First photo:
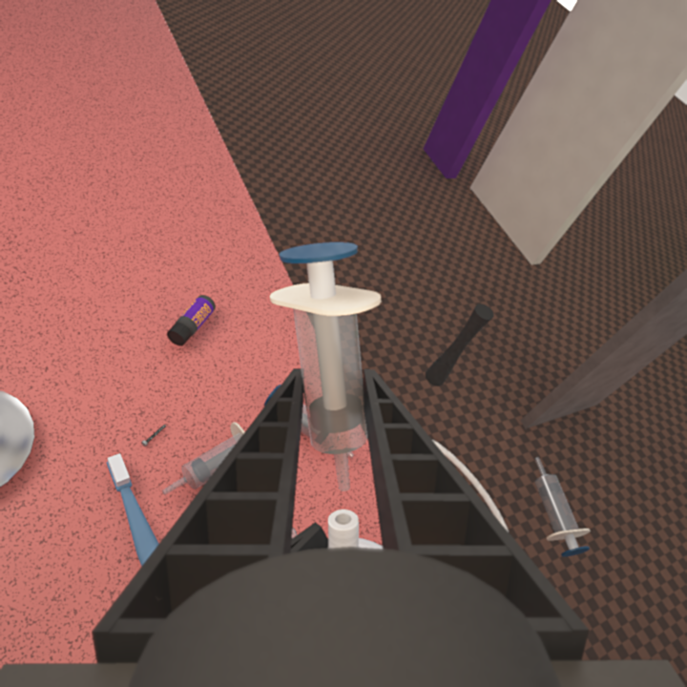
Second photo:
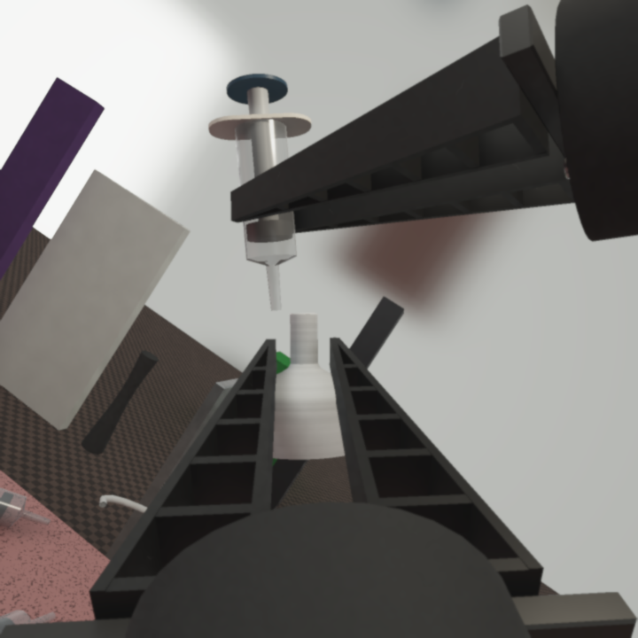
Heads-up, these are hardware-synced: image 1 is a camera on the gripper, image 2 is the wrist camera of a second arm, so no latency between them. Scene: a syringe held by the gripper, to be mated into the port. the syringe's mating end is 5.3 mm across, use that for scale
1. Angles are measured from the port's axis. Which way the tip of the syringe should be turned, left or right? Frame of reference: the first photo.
It should be turned to the left.

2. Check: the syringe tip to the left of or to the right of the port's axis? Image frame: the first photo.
right

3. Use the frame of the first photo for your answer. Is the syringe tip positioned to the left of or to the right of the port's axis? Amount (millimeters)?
1 mm right

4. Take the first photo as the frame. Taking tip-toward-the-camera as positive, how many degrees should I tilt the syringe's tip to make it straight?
-2 degrees

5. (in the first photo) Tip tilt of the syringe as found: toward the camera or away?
As found, the tip is tilted 2° toward the camera.

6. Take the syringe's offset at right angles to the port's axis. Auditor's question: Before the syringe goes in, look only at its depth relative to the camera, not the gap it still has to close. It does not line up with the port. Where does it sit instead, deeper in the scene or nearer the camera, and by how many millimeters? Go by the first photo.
Deeper in the scene, 15 mm

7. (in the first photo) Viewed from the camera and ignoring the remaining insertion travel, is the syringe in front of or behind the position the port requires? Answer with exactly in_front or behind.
behind

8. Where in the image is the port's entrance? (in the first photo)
(343, 519)

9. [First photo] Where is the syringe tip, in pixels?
(344, 487)

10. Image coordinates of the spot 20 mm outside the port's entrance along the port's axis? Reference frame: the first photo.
(342, 471)

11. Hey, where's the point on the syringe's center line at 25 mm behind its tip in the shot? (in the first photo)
(338, 429)

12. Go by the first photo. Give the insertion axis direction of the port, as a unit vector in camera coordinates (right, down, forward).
[0.01, 0.93, 0.37]

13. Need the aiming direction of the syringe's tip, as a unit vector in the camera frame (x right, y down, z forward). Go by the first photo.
[0.09, 0.93, 0.35]

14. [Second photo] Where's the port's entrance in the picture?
(303, 313)

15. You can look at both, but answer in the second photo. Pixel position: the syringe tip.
(276, 310)

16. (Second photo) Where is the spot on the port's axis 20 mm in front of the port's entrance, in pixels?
(303, 262)

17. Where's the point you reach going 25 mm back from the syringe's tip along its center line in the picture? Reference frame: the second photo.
(271, 249)

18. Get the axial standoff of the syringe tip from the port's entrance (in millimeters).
2

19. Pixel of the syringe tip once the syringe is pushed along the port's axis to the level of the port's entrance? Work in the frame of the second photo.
(276, 314)

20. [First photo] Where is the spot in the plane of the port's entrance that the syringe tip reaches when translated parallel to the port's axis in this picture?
(344, 491)

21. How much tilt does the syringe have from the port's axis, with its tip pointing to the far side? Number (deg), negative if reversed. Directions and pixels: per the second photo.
2

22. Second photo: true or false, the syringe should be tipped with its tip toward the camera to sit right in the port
true
